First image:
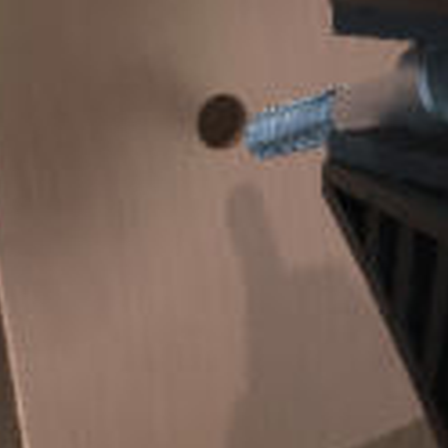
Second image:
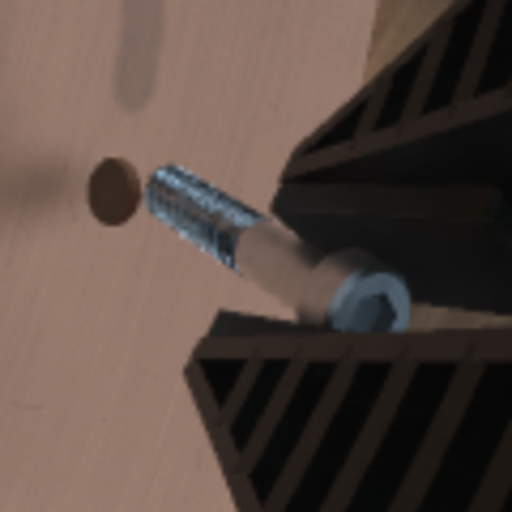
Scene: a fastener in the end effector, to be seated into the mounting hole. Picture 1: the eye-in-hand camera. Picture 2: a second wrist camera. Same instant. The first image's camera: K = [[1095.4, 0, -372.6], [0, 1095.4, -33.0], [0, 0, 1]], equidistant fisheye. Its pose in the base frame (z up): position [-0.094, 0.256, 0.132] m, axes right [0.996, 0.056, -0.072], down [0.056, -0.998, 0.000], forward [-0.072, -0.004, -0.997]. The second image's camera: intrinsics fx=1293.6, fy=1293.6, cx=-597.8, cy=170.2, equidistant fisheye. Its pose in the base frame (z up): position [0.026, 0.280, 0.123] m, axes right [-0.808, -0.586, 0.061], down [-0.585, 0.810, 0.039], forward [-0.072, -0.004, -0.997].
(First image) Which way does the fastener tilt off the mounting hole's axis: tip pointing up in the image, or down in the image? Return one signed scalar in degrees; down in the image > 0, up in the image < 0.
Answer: 15

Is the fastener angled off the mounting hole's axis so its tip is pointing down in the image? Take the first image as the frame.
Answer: Yes

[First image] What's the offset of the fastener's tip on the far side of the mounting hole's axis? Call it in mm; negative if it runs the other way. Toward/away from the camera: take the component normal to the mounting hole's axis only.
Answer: 0.6
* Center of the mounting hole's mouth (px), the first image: [222, 122]
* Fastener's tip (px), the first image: [263, 135]
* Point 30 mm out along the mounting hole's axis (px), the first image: [370, 167]
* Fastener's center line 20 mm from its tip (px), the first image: [370, 106]
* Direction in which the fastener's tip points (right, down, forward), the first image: [0.05, 0.26, 0.96]
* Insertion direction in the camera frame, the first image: [0.07, 0.00, 1.00]
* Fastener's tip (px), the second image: [166, 191]
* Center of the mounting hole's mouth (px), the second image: [114, 191]
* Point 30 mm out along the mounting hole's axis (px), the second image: [332, 213]
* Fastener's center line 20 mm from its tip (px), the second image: [279, 262]
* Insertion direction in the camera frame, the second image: [-0.06, -0.04, 1.00]
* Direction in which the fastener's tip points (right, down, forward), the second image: [0.10, -0.25, 0.96]
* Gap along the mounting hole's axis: 8.7 mm
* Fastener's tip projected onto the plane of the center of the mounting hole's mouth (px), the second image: [111, 186]
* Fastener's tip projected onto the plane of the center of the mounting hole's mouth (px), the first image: [226, 124]
